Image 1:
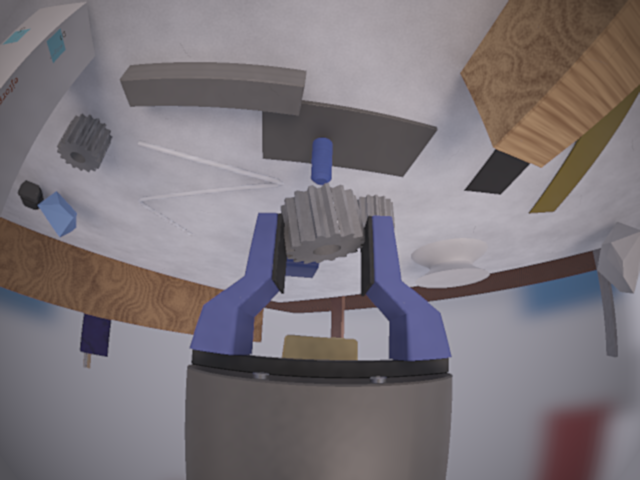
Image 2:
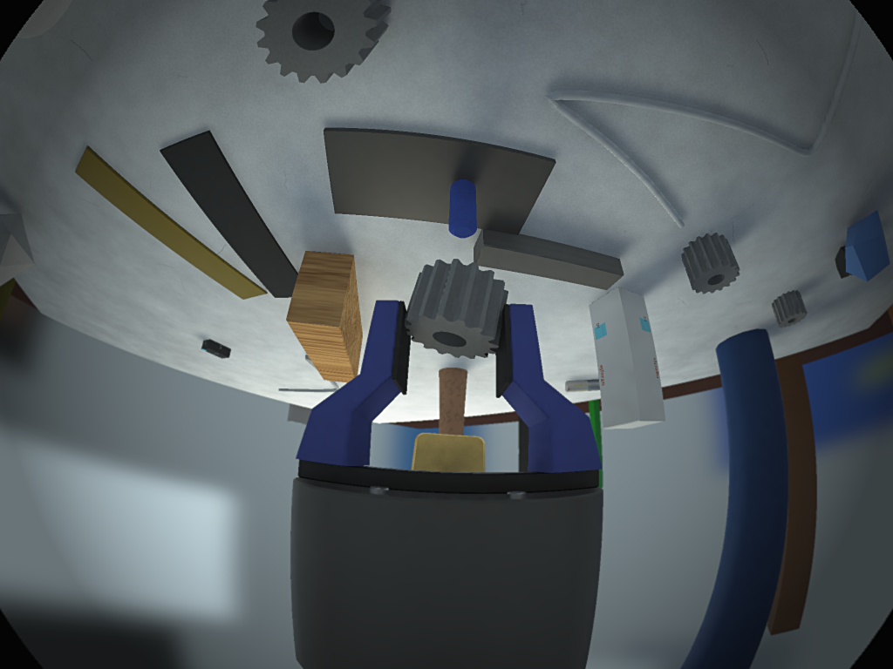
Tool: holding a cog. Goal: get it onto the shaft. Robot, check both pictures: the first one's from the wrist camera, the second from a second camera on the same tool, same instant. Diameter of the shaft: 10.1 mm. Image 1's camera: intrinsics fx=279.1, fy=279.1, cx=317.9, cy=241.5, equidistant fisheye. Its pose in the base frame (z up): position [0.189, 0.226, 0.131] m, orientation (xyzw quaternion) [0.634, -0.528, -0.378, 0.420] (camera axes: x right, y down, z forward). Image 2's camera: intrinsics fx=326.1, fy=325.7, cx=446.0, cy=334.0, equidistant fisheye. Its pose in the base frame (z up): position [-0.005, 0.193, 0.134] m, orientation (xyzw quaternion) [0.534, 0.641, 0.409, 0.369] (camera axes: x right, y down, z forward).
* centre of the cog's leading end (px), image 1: (318, 204)
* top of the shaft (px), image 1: (321, 181)
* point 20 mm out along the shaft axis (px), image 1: (319, 220)
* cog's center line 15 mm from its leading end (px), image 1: (324, 238)
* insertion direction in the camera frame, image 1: [0.04, -0.93, 0.36]
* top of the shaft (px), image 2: (462, 232)
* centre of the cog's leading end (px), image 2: (462, 287)
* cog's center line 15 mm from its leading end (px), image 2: (453, 325)
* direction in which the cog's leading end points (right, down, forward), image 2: [0.23, -0.89, 0.39]
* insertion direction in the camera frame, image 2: [0.04, -0.92, 0.39]
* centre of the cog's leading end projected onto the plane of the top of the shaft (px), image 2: (463, 248)
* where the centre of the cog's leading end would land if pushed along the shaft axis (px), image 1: (319, 170)

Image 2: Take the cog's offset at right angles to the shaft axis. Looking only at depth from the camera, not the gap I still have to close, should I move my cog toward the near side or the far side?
Toward the near side.

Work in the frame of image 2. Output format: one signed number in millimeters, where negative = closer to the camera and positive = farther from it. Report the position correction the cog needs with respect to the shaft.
-8.8

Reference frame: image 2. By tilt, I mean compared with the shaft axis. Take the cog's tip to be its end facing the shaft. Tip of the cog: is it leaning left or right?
Right.

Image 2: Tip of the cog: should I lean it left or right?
Left.
